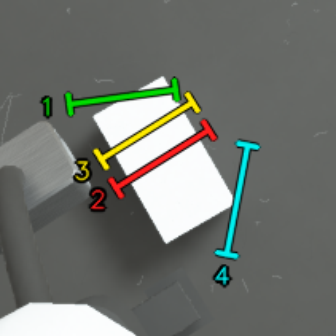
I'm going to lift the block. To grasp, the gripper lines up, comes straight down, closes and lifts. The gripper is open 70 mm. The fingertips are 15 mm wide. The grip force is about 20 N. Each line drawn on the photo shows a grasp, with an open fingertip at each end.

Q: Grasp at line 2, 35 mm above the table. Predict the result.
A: It's held firmly, and lifts cleanly.
